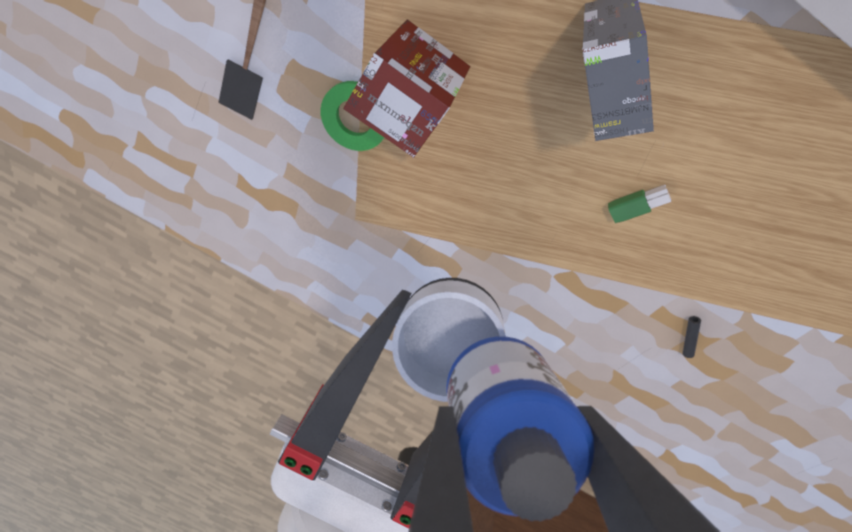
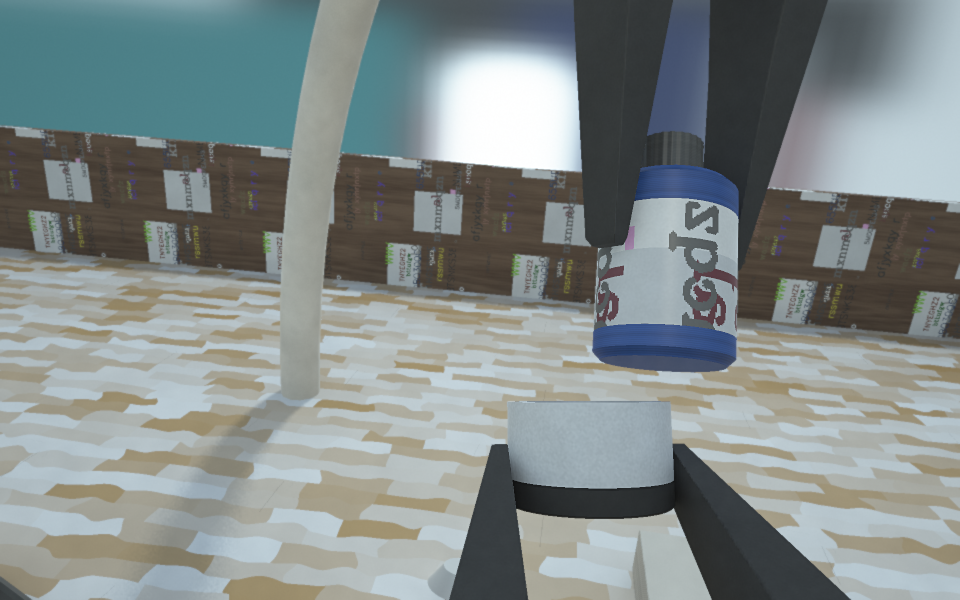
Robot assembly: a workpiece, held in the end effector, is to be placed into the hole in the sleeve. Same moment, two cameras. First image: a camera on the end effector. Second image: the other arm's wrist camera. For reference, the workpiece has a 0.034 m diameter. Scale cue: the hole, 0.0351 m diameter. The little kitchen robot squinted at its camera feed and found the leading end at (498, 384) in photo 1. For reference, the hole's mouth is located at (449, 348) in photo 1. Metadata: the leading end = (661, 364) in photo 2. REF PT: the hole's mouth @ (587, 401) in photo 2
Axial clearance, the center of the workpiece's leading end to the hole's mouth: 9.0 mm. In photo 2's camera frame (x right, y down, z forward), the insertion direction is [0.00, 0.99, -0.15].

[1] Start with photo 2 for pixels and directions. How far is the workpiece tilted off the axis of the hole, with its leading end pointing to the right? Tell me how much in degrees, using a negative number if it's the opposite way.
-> -5
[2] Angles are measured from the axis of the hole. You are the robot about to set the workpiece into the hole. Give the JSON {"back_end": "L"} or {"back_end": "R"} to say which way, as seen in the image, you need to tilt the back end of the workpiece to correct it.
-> {"back_end": "L"}
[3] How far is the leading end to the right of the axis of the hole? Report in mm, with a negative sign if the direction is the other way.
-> 18.1
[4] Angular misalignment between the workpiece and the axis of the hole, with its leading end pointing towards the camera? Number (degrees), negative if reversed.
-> 4
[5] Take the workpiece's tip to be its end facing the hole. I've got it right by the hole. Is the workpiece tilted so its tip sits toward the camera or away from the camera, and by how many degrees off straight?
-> Tip toward the camera, 4°
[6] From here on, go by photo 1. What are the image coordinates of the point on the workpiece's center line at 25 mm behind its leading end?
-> (512, 419)
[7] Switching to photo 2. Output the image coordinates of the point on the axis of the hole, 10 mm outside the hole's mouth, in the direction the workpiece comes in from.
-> (586, 360)
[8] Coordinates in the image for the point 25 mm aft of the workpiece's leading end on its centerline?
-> (665, 266)
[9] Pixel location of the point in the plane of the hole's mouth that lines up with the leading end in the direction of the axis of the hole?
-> (663, 401)
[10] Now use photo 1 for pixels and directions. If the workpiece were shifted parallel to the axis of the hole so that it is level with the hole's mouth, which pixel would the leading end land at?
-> (497, 374)
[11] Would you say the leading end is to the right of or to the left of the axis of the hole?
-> right
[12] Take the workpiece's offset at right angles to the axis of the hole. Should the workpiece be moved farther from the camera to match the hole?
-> No
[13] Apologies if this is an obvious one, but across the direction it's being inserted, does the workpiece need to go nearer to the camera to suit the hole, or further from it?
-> nearer
